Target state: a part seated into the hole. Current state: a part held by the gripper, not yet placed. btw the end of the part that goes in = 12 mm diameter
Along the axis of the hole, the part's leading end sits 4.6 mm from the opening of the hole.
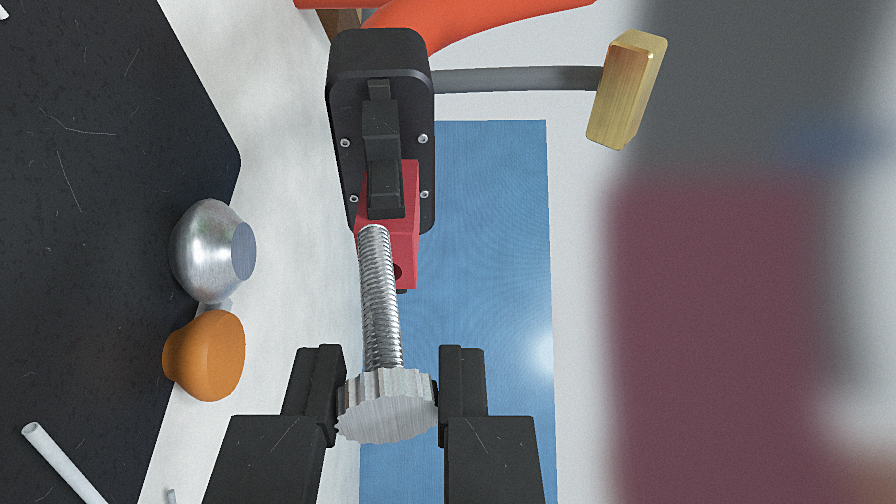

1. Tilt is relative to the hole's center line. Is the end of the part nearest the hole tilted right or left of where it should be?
left

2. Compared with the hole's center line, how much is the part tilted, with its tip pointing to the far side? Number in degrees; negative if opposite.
1.8

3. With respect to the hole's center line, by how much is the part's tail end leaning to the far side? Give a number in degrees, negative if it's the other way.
-1.8

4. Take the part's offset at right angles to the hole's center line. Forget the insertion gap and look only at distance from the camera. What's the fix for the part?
Move it away from the camera.

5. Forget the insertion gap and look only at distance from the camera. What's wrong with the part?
Too close to the camera.

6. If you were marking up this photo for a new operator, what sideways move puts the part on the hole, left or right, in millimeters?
Right, 6.9 mm

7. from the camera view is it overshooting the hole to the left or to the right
to the left
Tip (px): (373, 234)
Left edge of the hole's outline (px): (370, 270)
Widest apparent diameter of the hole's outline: 31 px
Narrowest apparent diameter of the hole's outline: 20 px
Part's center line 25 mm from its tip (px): (377, 286)
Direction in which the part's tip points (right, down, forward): [-0.16, -0.72, 0.68]
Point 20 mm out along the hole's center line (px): (382, 310)
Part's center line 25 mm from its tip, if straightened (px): (365, 287)
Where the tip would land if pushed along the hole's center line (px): (374, 226)
